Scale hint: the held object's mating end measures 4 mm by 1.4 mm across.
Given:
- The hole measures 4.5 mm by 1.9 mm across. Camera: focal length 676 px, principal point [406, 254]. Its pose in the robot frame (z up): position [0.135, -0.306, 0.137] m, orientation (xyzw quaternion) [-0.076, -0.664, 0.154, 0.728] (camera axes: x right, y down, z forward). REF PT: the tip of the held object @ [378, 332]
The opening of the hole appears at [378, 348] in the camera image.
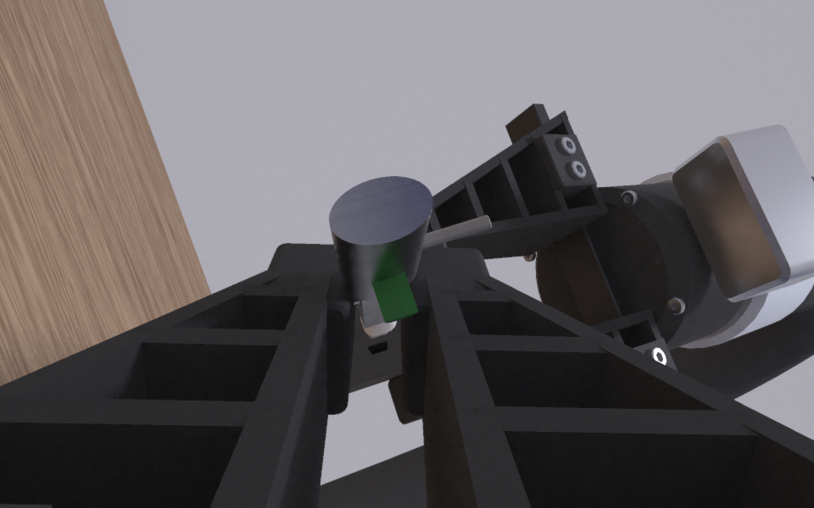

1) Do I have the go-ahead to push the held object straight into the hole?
Yes. It's lined up and straight, so slide it straight in.
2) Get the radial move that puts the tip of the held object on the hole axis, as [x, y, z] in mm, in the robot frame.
[0.0, -0.1, 0.2]
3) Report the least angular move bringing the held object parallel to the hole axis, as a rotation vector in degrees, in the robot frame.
[0, 0, 0]
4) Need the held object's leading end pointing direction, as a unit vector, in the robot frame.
[-0.99, 0.14, -0.02]
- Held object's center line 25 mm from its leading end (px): [378, 307]
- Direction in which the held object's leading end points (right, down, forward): [-0.05, 0.27, 0.96]
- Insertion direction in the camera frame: [-0.05, 0.27, 0.96]
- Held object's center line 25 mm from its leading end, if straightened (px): [378, 307]
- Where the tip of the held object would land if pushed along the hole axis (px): [377, 348]
